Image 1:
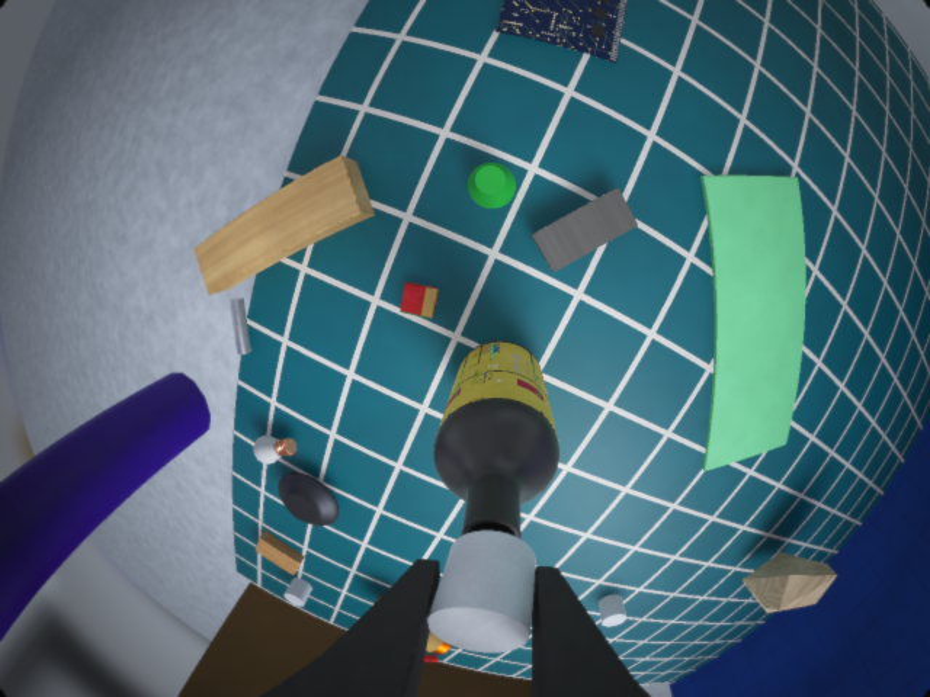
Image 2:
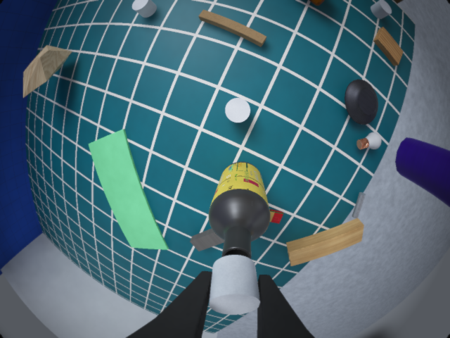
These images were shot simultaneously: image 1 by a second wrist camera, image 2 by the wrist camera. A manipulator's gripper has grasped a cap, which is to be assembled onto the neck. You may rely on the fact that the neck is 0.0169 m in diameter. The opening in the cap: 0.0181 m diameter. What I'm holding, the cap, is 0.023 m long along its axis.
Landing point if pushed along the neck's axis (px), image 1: [494, 537]
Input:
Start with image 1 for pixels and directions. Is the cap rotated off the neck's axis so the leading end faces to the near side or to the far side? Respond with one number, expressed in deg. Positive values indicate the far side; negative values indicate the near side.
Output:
0
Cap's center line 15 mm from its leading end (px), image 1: [483, 603]
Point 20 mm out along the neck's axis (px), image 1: [486, 595]
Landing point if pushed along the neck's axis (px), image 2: [234, 258]
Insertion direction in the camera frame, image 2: [0.11, -0.31, 0.94]
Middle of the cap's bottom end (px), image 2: [234, 268]
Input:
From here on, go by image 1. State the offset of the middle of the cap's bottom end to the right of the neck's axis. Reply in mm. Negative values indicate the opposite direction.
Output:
0.8
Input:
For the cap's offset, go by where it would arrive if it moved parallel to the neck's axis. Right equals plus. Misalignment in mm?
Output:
0.8 mm
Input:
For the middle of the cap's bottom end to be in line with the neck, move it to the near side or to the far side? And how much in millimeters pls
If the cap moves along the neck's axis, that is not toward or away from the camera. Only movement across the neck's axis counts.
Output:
0.4 mm to the far side
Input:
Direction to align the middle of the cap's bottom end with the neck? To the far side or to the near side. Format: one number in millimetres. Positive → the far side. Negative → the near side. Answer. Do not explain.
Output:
0.4
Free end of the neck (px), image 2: [236, 257]
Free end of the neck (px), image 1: [491, 538]
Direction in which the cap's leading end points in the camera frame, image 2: [0.02, -0.32, 0.95]
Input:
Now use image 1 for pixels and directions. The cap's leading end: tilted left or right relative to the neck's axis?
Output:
Right
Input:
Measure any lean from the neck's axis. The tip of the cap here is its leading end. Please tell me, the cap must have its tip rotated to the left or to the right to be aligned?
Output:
To the left.
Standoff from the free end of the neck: 7.8 mm
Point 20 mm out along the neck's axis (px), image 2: [233, 285]
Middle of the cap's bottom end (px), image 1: [492, 558]
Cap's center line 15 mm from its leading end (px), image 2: [234, 290]
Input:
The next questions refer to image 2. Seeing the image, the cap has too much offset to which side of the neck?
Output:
The left
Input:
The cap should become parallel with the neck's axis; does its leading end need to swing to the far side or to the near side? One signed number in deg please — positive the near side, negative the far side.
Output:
0
